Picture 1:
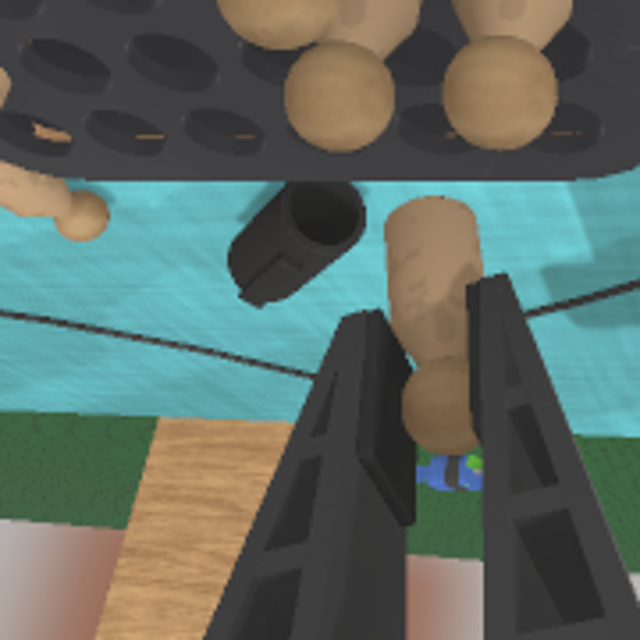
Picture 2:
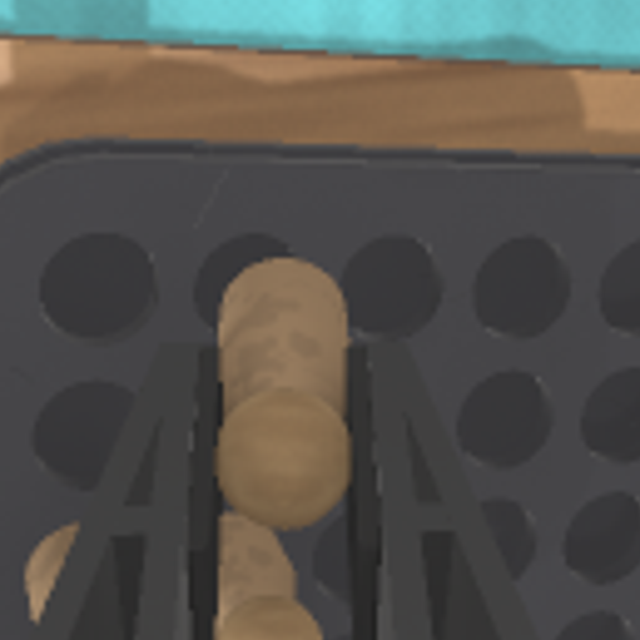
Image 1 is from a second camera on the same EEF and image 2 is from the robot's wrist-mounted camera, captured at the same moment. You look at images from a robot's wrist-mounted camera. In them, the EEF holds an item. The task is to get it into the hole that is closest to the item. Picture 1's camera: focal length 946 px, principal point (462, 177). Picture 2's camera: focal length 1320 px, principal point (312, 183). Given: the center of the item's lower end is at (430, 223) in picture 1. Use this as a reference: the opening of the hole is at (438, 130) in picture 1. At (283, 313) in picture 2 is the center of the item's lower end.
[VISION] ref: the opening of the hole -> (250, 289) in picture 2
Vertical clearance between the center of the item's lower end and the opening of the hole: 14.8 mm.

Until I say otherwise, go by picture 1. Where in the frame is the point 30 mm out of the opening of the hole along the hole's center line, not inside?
(408, 316)
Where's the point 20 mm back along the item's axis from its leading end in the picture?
(442, 343)
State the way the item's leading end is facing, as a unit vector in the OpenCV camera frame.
[-0.10, -0.75, 0.65]
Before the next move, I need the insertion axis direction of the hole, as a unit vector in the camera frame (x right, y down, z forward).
[0.13, -0.86, 0.50]
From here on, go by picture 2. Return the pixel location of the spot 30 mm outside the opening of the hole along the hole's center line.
(327, 382)
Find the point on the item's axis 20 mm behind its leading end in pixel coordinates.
(283, 407)
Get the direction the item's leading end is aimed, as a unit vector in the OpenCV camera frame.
[-0.02, -0.34, 0.94]
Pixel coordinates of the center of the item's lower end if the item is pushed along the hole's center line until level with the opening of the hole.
(249, 273)
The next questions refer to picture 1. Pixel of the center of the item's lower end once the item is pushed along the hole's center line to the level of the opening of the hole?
(444, 137)
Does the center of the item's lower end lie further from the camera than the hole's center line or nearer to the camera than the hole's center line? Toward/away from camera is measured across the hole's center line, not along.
further
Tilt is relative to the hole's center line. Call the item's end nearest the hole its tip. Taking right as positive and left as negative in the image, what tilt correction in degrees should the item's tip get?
12°
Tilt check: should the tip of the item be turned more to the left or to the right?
right
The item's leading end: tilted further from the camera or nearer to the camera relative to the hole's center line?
further
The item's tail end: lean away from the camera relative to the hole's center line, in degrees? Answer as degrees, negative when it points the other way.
-12
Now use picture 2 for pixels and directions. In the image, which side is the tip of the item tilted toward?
Right
